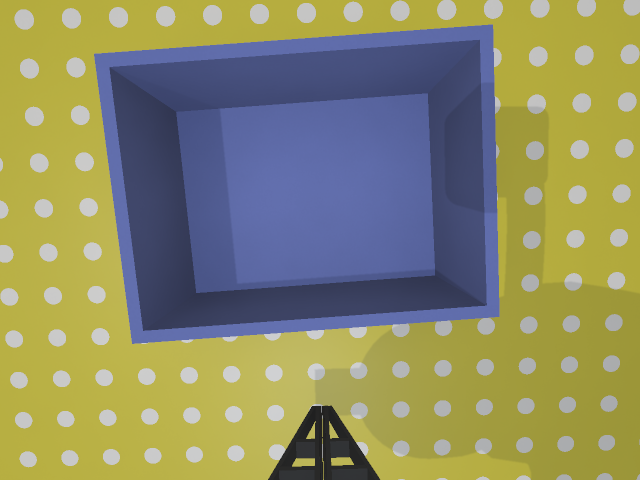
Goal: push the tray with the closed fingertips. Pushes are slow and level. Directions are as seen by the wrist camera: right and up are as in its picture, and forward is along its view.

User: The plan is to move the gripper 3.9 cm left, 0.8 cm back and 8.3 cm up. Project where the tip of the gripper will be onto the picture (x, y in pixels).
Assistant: [232, 231]

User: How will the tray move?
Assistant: It slides, and turns clockwise by about 20° (seen from above).
